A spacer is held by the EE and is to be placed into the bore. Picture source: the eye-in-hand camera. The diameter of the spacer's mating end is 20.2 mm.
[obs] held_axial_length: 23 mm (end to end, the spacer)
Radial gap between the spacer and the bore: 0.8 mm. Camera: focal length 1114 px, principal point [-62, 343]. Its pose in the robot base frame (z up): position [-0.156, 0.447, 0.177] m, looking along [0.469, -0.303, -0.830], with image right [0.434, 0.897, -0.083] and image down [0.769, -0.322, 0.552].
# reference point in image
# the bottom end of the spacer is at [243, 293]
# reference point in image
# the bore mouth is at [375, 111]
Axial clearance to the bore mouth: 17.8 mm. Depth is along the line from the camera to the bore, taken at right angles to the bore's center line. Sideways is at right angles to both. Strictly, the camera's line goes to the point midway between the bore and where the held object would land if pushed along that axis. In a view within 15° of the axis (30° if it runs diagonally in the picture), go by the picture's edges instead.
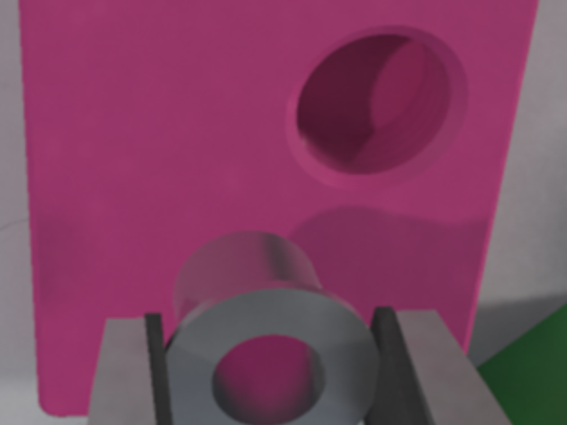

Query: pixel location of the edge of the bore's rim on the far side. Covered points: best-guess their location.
[398, 172]

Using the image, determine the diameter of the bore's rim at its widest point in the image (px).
163

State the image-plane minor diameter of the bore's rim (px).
133

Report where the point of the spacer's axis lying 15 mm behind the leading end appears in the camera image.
[259, 348]

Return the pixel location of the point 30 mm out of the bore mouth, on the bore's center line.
[434, 203]

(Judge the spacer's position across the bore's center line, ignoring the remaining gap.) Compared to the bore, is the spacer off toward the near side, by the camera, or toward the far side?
Toward the far side, 9.2 mm.

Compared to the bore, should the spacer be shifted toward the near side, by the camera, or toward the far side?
Toward the near side, 9.2 mm.

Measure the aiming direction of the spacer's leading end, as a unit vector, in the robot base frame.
[0.03, 0.00, -1.00]

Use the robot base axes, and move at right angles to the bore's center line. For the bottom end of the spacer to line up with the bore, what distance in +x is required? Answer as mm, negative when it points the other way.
-11.1

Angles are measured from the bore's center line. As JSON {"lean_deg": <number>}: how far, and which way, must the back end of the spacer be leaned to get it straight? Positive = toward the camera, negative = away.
{"lean_deg": -2}

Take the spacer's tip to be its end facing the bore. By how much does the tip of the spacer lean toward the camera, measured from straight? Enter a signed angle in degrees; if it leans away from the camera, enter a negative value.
-2°

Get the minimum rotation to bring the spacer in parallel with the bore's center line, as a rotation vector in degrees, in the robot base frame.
[0, 2, 0]

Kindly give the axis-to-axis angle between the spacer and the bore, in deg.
2
